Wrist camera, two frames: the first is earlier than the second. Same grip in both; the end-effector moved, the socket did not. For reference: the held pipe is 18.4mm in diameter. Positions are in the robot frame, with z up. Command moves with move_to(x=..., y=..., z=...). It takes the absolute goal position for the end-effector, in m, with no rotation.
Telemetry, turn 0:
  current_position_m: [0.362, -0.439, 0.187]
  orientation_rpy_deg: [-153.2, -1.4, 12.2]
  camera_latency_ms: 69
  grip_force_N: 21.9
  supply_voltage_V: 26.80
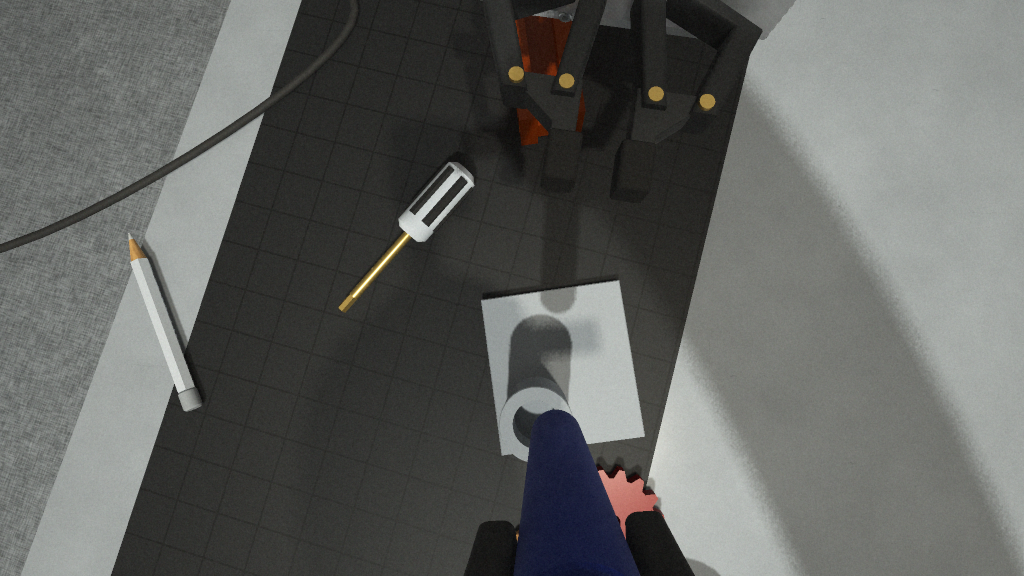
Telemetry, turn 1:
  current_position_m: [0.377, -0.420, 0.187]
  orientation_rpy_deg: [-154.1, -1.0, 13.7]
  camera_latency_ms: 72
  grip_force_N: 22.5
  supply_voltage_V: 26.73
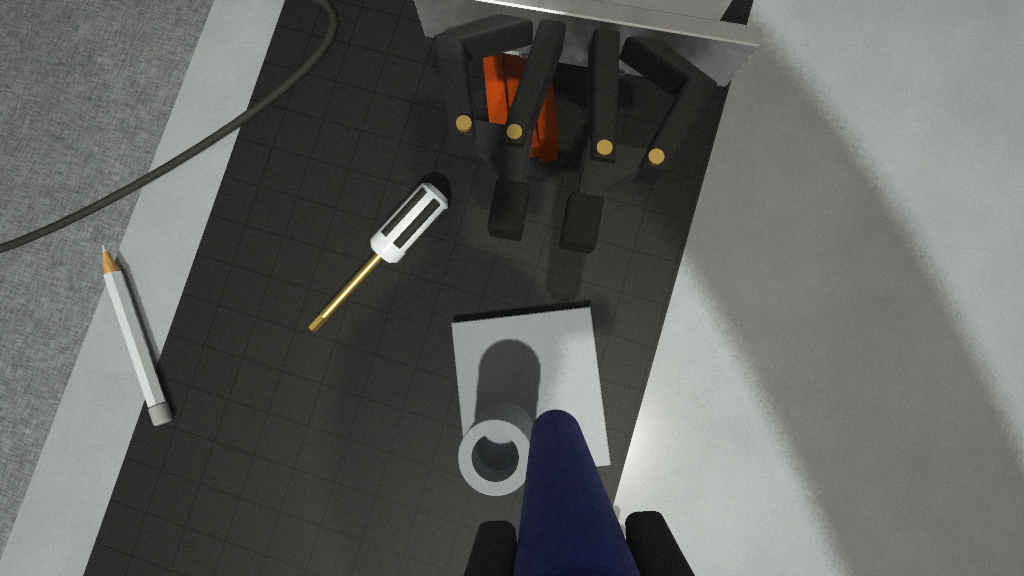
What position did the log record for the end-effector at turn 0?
[0.362, -0.439, 0.187]

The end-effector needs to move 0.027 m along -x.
move_to(x=0.350, y=-0.420, z=0.187)
